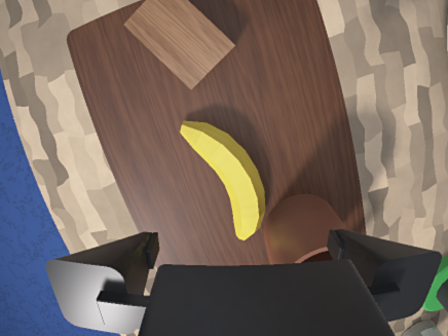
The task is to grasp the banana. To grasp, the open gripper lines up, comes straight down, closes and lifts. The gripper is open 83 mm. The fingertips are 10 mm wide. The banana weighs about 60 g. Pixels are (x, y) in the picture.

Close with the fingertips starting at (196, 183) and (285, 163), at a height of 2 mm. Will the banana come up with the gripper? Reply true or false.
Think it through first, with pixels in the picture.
Way in: clear.
The fingers overlap it by 25 mm from their tips.
Width at the pads: 33 mm
Once gripped, the pads press on it about 10° from head-on.
Weight: about 60 g
Center of mass: (234, 179), 6 mm horizontally from the middle of where it's gripped
The pads can hold that.
Answer: true
